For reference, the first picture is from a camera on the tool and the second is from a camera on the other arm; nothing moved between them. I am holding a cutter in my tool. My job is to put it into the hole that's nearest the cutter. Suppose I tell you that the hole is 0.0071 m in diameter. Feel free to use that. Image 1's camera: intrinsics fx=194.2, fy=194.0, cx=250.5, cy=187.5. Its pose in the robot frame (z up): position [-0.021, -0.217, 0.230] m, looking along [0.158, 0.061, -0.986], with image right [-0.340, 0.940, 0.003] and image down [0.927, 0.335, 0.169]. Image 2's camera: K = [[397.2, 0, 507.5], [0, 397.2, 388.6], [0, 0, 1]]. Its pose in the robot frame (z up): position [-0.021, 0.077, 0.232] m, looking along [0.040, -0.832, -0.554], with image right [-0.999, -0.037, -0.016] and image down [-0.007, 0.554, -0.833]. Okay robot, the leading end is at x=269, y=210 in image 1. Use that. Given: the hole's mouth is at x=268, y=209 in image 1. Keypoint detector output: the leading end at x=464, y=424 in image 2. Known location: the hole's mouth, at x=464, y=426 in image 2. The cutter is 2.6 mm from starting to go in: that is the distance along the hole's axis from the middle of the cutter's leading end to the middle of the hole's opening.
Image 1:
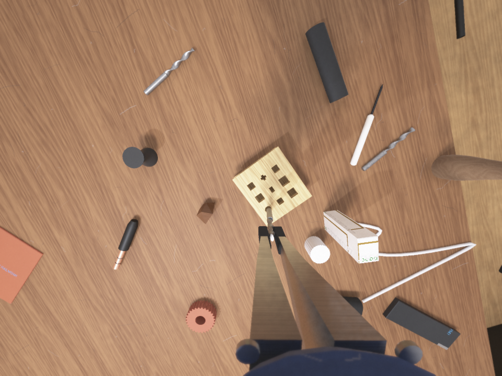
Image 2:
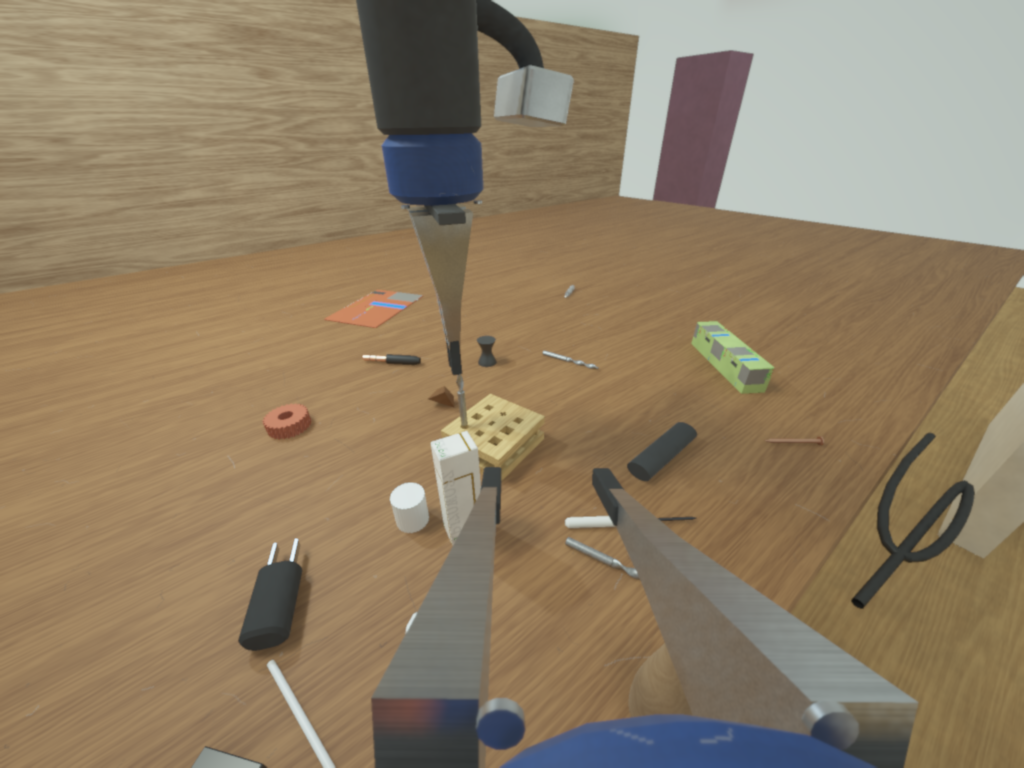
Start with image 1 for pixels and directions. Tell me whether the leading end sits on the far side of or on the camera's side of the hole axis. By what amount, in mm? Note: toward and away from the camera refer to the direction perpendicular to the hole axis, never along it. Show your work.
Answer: Image 1: leading end at x=269, y=210, hole at x=268, y=209
Image 2: leading end at x=464, y=424, hole at x=464, y=426
Let g be the gap along the axis, d the offset away from image 1's camera, and s the offset to the right in image 1
s ≈ 0.4 mm
In image 1 it looks 1.2 mm out along the axis: 0.29 g + 0.96 d = 1.2
In image 2 it looks 1.7 mm out along the axis: 0.78 g - 0.29 d - 0.55 s = 1.7
Solving: g = 2.6 mm, d = 0.5 mm
=> 0.5 mm to the far side
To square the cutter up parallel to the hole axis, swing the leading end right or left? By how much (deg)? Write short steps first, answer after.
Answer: Leading end at x=269, y=210
50 mm back along its center line: x=270, y=227
If it were straight, that would be at x=274, y=227
The difference has a component of 3.7 px left
At about 1.21 px/mm, that's 3.7 / 1.21 = 3.1 mm
Its tail end leans asin(3.1 / 50) = 4° that way, so its leading end points right
=> 4° left
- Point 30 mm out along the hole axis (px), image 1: x=271, y=218
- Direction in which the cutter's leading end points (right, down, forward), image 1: [0.06, -0.17, 0.98]
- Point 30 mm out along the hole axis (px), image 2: x=461, y=396
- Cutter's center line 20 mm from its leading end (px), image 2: x=462, y=403
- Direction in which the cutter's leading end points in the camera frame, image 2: [0.04, 0.86, 0.50]
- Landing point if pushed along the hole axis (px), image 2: x=464, y=426
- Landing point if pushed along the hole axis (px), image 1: x=268, y=209
